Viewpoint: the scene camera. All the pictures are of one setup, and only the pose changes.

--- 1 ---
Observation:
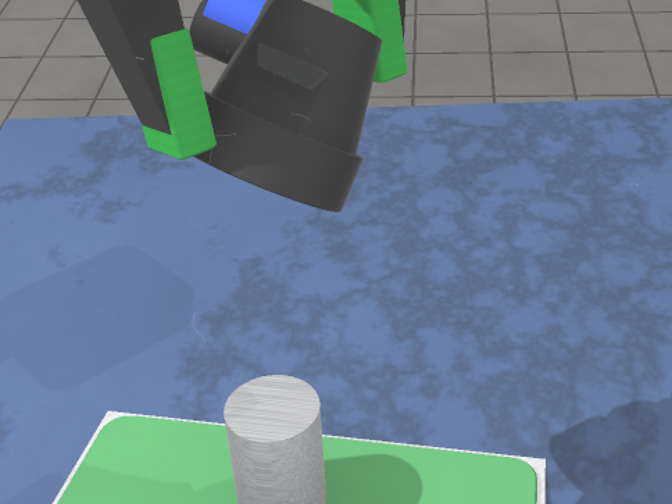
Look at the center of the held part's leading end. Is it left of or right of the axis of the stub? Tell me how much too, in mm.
right, 3.3 mm
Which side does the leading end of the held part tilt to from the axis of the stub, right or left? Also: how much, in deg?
left, 28 degrees
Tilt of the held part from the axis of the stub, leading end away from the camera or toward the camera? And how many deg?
toward, 22 degrees

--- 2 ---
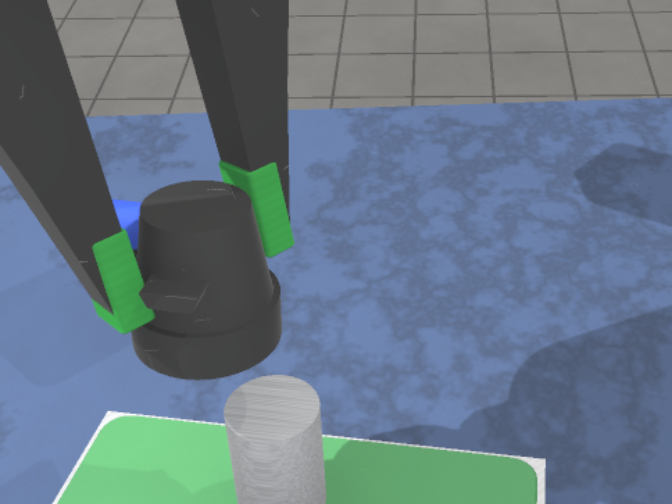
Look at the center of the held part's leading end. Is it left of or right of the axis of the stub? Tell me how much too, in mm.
left, 13.0 mm
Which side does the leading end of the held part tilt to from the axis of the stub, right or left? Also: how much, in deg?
left, 3 degrees
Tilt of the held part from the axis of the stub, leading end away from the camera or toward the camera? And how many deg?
toward, 2 degrees

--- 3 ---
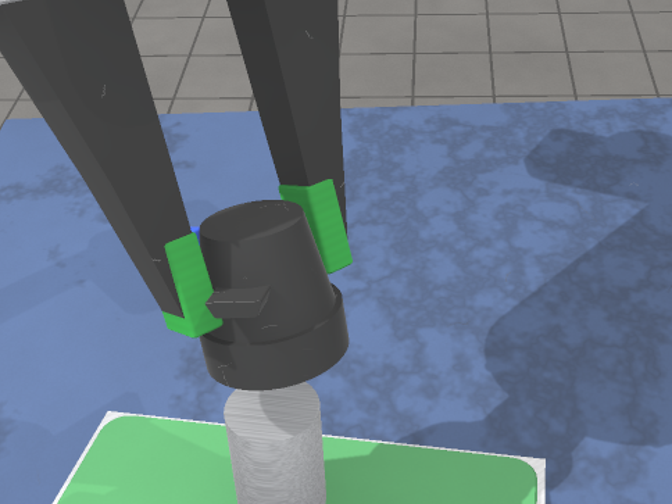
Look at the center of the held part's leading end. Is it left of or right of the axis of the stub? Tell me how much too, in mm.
right, 3.1 mm
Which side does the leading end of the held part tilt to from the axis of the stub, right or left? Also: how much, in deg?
right, 5 degrees
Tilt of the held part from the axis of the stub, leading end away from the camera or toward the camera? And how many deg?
toward, 11 degrees

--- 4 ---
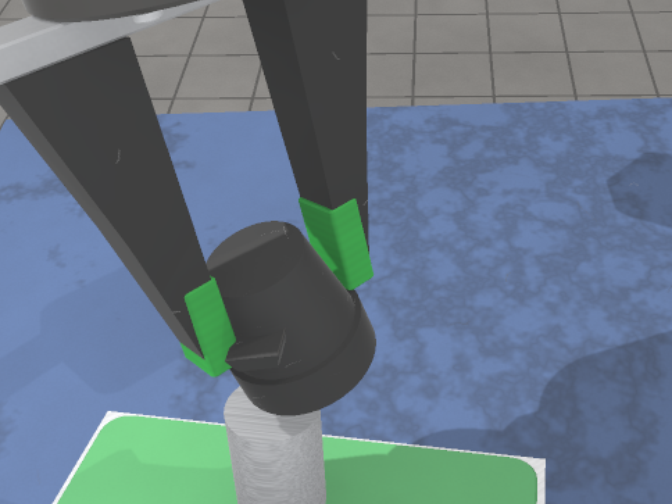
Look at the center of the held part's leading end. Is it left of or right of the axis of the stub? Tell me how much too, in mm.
right, 10.4 mm
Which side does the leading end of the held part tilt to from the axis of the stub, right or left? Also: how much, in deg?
right, 18 degrees
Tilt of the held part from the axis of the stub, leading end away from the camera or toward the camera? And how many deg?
away, 5 degrees
